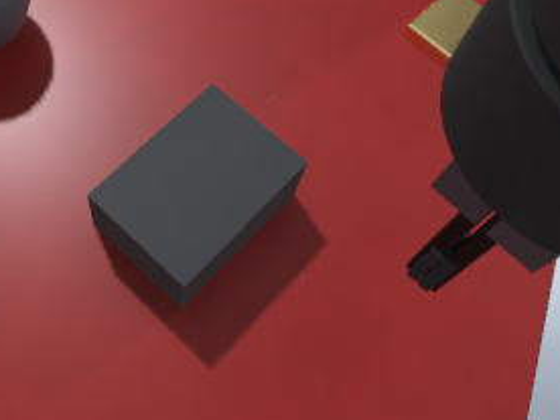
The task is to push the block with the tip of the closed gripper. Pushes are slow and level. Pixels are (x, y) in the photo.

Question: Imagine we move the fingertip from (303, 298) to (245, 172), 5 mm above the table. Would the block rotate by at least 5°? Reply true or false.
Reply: true
